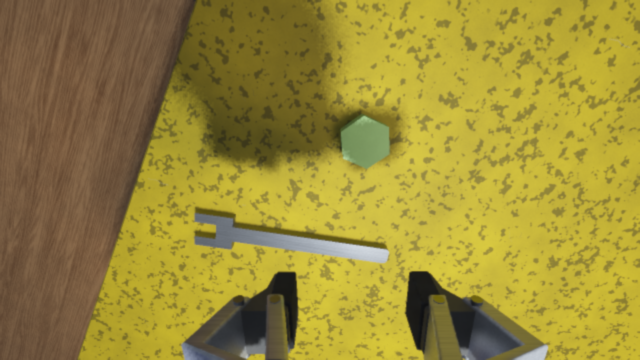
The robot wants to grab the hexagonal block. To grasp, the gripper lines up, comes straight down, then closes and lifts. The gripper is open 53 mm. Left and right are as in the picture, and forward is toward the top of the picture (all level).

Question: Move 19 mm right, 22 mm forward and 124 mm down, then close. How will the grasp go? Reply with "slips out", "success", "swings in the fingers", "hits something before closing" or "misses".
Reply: slips out
